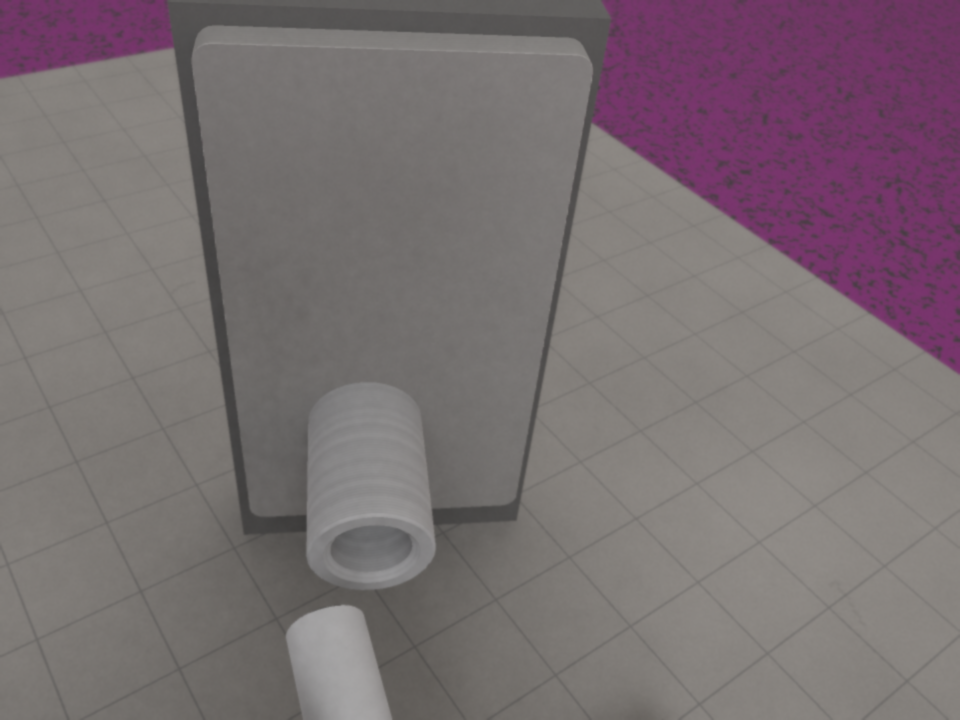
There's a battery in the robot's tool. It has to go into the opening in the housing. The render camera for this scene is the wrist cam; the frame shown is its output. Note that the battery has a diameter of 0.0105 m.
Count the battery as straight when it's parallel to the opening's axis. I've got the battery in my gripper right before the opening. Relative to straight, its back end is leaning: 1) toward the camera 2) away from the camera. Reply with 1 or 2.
2
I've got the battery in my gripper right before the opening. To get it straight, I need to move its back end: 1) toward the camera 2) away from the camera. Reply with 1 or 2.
1
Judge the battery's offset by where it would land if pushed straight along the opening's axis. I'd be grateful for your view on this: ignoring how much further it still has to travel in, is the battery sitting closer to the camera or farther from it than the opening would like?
closer
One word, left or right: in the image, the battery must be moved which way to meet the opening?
right
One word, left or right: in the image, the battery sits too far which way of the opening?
left
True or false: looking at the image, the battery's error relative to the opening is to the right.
False
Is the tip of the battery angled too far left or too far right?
Too far left
